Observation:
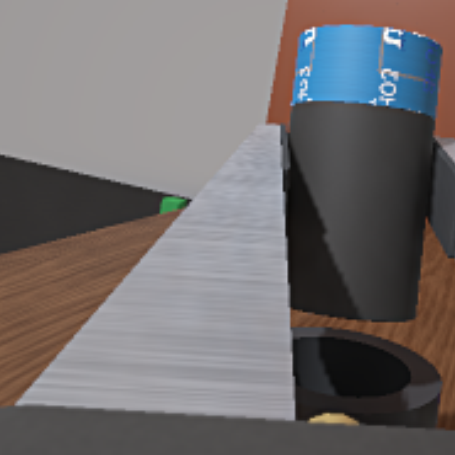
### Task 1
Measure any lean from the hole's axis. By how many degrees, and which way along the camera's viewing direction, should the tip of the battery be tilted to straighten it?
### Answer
10.4° away from the camera
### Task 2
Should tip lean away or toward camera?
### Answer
away
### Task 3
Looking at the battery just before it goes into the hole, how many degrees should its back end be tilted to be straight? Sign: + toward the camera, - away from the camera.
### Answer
+10.4°
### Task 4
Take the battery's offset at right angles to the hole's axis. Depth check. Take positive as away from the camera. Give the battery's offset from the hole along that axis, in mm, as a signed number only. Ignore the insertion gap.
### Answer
-4.3
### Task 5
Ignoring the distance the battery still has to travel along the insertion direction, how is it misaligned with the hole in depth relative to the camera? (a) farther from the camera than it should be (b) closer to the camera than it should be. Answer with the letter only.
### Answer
b
